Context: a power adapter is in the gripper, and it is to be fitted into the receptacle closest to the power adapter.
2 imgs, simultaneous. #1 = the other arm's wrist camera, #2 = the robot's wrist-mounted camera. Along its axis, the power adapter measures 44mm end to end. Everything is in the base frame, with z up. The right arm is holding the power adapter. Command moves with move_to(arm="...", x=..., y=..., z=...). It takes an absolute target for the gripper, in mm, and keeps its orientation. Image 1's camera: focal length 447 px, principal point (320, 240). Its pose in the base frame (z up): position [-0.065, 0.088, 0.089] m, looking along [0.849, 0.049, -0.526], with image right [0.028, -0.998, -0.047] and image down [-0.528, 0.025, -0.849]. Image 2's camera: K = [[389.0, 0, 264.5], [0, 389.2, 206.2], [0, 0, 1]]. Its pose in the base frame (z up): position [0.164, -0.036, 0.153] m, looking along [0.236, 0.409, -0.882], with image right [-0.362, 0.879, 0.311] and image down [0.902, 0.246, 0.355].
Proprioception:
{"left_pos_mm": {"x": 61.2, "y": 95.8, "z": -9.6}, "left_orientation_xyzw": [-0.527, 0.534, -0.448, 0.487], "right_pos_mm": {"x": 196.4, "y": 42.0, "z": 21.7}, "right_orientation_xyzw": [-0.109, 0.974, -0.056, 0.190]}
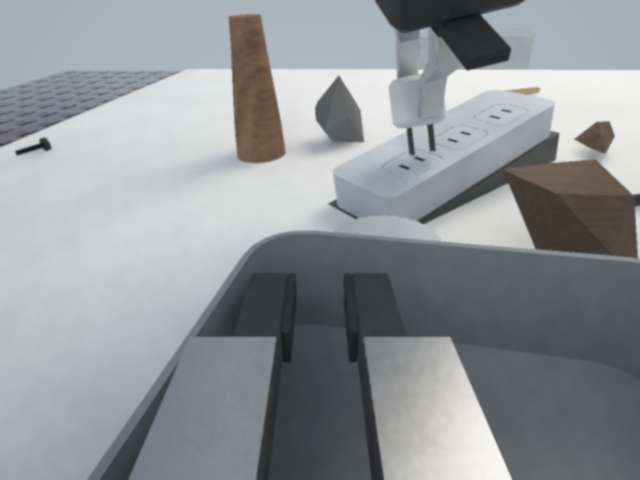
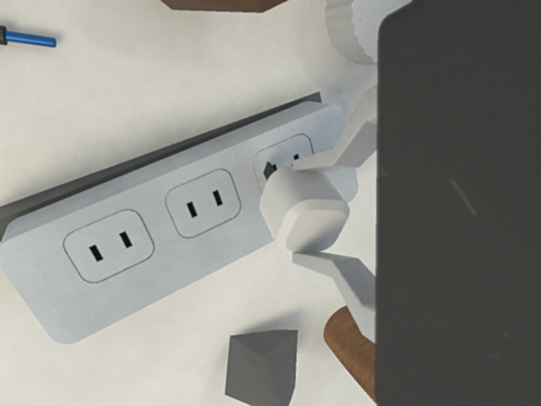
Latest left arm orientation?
[-0.527, 0.534, -0.448, 0.487]
